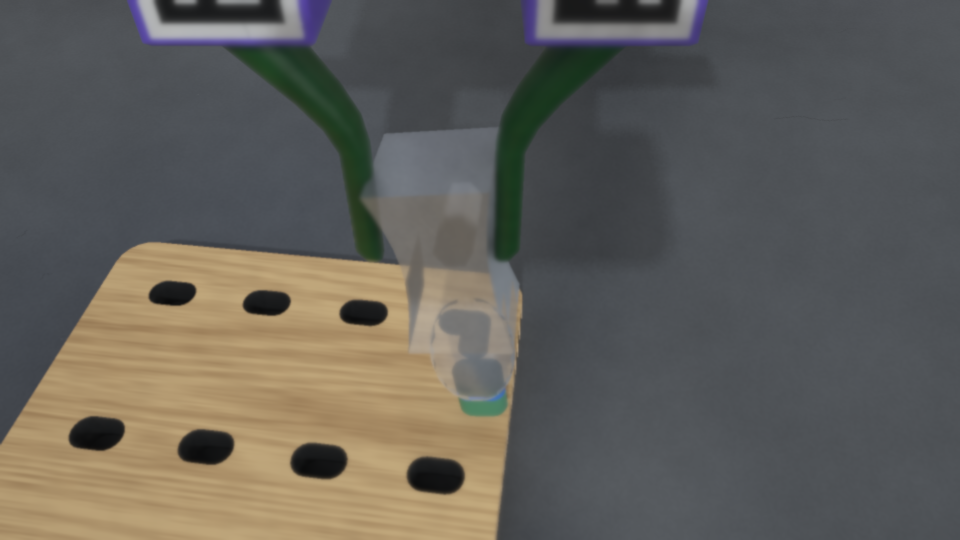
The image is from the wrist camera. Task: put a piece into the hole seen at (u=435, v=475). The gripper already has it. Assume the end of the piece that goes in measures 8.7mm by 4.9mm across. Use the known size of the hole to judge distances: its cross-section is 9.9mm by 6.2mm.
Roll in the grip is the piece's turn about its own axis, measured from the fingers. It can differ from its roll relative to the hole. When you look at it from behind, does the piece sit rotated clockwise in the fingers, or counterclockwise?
clockwise

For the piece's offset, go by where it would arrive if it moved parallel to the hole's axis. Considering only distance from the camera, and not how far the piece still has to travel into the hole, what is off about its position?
It is too far from the camera

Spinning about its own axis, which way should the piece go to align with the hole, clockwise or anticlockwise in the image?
It should go clockwise.

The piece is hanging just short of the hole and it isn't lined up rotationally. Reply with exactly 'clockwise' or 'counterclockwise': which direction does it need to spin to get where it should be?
clockwise

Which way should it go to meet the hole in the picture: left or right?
Left

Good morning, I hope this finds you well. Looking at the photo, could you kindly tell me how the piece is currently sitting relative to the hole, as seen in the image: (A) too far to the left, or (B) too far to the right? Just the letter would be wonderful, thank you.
B

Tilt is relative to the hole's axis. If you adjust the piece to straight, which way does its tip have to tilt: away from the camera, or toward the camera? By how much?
Away from the camera, 8 degrees

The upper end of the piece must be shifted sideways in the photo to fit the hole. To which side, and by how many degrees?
Right, 6°

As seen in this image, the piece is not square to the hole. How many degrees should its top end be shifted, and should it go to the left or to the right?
6 degrees, to the right
